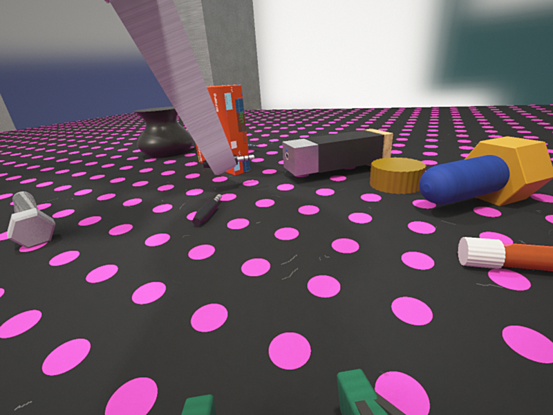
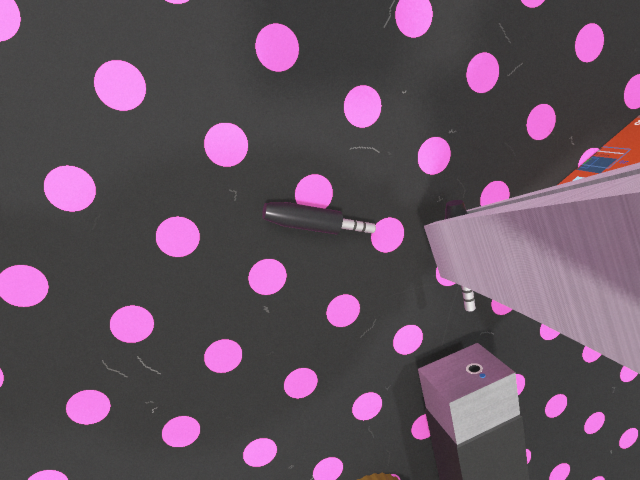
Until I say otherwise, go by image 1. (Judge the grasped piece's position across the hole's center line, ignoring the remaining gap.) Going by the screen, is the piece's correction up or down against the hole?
The correction is down on the screen.
